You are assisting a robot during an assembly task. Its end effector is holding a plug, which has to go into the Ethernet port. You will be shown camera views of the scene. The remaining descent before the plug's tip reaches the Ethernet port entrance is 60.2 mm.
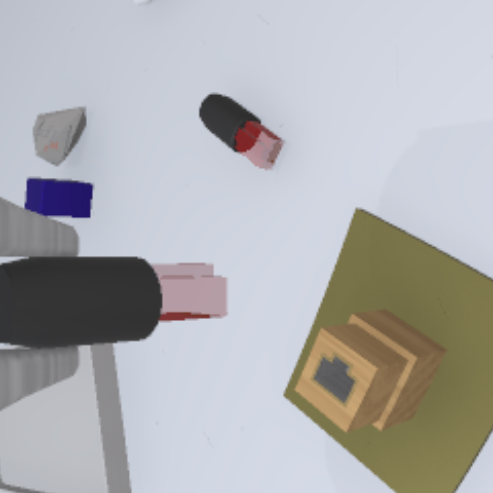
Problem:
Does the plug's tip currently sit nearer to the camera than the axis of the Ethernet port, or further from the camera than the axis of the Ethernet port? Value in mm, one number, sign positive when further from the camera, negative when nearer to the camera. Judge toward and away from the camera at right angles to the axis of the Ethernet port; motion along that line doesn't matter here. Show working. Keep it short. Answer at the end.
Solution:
Tip at (204, 295), Ethernet port at (334, 379)
Gap along the axis ≈ 60.2 mm
Pushed straight in, it lands at (386, 284)
Its miss has a component of 64.5 px nearer to the camera
Scale that way ≈ 3.22 px/mm
Offset = 64.5 / 3.22 = 20.0 mm
So: -20.0
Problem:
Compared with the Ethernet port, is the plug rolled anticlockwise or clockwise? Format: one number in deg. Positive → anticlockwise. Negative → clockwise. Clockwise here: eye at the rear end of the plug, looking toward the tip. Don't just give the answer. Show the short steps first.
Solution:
Across its tip, its midline runs from (204, 320) to (204, 269)
Matched to the Ethernet port, that would run from (197, 317) to (212, 272)
So it's rolled about 25° anticlockwise
So: 25
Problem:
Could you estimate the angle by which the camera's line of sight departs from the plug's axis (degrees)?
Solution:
48
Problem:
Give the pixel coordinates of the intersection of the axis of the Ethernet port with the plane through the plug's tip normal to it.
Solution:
(150, 417)
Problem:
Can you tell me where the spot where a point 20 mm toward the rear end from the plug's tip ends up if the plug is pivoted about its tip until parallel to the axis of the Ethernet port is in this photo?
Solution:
(108, 299)
